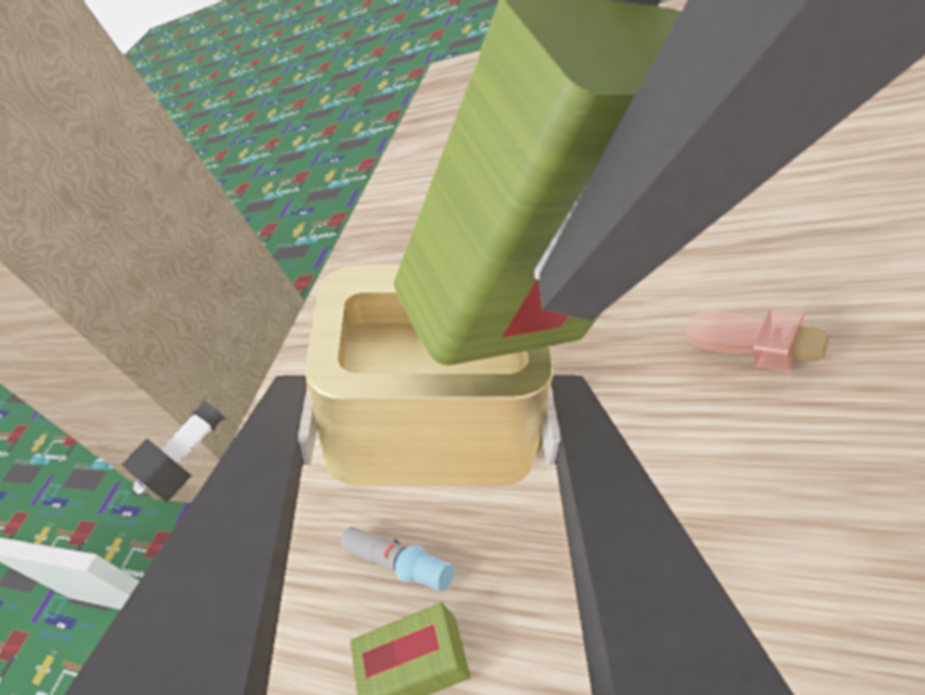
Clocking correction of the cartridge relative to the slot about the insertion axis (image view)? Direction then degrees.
CW 26.0 deg

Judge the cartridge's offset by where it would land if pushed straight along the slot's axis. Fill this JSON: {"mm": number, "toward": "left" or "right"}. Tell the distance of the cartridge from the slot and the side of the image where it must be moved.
{"mm": 9.9, "toward": "left"}

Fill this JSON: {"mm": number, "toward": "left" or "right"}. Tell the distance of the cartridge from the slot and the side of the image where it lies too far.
{"mm": 9.9, "toward": "right"}

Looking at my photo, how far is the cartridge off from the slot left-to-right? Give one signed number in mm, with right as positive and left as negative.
+9.9 mm

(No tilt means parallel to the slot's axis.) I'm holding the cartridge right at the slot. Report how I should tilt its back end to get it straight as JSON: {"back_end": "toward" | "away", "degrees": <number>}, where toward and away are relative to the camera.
{"back_end": "away", "degrees": 3.2}

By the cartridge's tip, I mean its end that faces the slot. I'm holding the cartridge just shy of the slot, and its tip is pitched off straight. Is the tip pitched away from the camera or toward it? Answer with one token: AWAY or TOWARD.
AWAY

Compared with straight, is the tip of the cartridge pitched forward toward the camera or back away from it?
The tip is pitched back away from the camera.

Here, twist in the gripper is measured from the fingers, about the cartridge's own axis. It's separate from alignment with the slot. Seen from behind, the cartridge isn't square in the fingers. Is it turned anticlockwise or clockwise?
anticlockwise

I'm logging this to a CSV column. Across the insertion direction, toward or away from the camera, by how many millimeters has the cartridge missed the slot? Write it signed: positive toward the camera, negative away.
2.0

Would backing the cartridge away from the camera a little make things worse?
No

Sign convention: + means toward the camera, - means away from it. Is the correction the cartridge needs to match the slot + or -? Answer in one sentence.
The correction is -.

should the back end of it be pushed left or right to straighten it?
left

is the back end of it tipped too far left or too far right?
right
